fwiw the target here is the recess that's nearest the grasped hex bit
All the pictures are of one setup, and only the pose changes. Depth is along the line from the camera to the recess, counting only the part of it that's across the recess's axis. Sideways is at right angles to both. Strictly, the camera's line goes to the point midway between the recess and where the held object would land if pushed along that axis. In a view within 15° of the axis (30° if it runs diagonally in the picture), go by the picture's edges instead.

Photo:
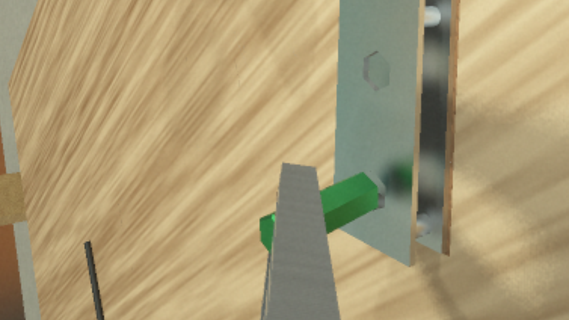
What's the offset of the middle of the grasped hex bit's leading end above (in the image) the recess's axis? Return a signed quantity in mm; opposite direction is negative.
0
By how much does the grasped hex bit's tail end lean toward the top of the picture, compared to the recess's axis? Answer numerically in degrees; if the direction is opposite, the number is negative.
-6.5
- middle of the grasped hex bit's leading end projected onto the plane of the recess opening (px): (379, 186)
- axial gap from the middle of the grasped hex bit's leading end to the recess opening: 5 mm

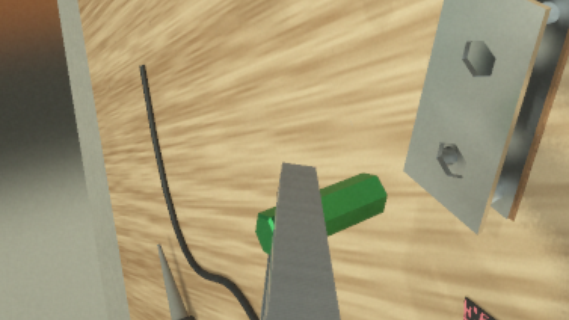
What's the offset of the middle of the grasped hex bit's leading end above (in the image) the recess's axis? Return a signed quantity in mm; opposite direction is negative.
0
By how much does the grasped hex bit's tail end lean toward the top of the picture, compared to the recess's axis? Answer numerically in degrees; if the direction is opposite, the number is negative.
0.0
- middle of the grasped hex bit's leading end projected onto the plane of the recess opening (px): (451, 160)
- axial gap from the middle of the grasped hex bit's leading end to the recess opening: 27 mm

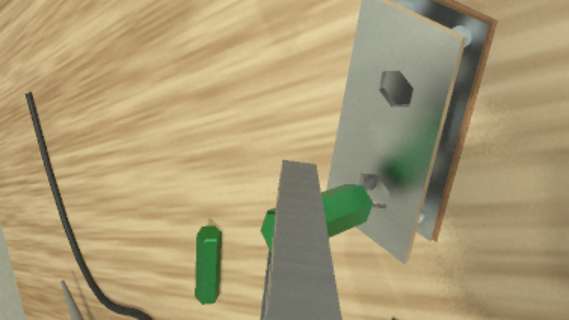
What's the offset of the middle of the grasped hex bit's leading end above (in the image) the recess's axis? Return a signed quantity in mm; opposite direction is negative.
0
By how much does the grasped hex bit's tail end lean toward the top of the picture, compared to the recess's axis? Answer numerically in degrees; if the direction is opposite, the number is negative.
7.6
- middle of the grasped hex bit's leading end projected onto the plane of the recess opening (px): (373, 190)
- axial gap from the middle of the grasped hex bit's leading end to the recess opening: 7 mm
